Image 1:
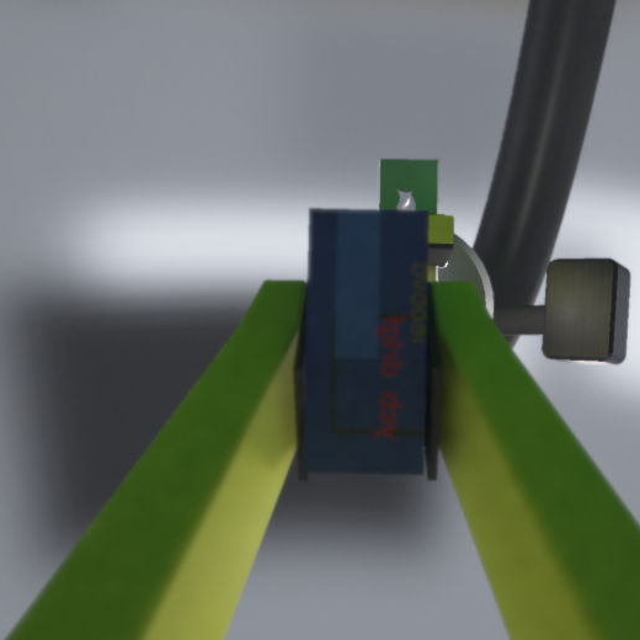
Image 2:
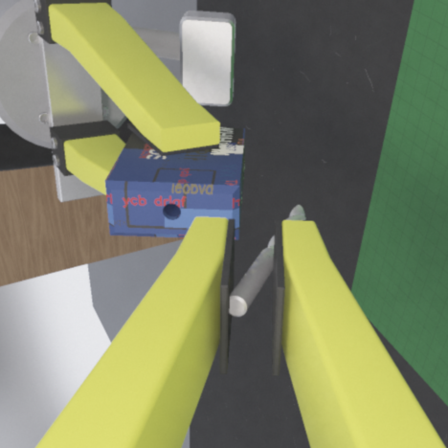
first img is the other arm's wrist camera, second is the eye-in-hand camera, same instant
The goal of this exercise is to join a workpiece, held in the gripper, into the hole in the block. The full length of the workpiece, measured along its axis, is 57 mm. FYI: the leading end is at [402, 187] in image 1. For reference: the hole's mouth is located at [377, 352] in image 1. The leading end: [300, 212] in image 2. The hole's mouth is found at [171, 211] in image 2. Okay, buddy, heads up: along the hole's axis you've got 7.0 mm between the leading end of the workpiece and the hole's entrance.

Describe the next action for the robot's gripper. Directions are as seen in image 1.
Swing the workpiece's back end 5° left and 15° up in the image, pivoting on its leading end. Move the workpiece 5 mm left and 34 mm down in the image. Then push it straight in.
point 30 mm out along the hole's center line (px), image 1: [379, 355]
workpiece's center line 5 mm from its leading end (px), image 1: [404, 198]
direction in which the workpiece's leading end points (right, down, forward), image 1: [-0.08, -0.28, -0.96]
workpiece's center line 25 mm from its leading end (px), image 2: [277, 245]
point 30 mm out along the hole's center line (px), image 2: [155, 265]
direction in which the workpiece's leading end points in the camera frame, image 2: [0.23, -0.39, 0.89]
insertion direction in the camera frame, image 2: [-0.02, -0.50, 0.86]
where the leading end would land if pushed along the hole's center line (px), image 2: [299, 201]
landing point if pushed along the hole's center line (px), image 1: [403, 179]
